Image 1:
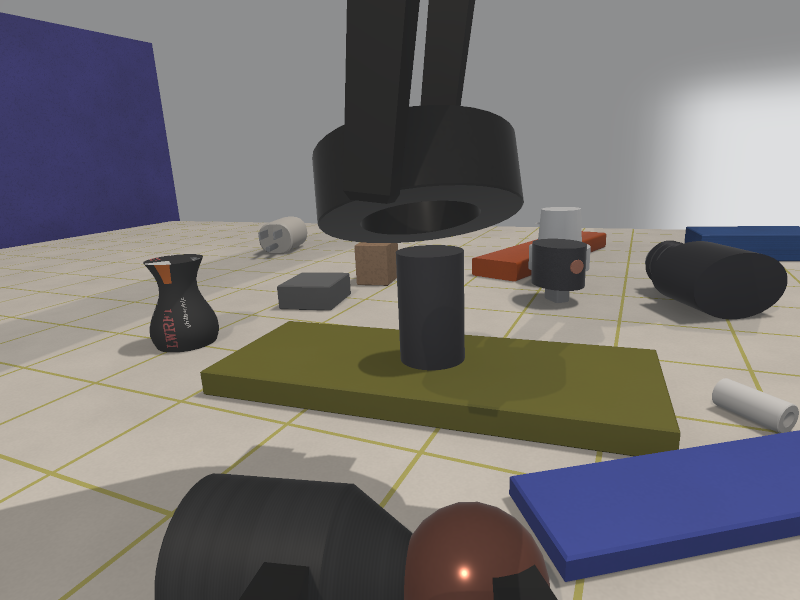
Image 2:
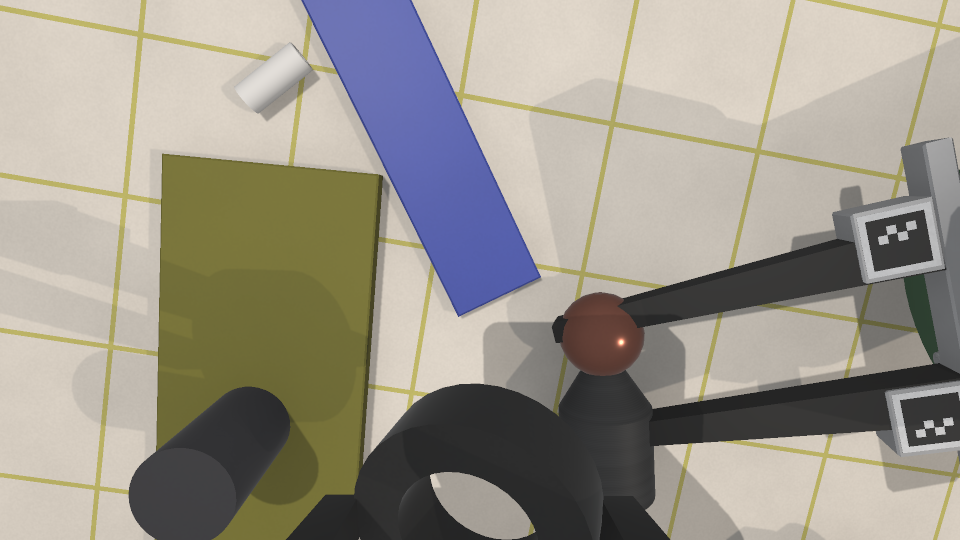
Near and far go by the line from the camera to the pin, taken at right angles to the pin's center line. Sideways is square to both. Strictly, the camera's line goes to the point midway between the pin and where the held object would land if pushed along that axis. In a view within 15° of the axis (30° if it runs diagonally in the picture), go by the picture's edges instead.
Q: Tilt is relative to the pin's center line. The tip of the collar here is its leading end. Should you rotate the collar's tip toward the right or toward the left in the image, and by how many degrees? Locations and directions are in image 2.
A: Toward the left, 14°
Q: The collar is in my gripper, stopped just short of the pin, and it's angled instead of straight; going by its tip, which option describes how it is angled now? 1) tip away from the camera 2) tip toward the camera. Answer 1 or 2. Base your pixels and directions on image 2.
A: 2
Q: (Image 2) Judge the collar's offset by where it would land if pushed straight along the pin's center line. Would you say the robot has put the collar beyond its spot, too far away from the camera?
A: No
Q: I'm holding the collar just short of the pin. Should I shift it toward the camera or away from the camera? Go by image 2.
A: I should shift it away from the camera.
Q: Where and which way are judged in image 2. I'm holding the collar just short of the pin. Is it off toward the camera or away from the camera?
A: It's off toward the camera.
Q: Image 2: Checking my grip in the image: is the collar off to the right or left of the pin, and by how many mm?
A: Right, 54.4 mm
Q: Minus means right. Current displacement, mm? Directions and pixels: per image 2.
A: -54.4 mm
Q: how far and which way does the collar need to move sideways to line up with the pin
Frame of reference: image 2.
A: 54.4 mm left
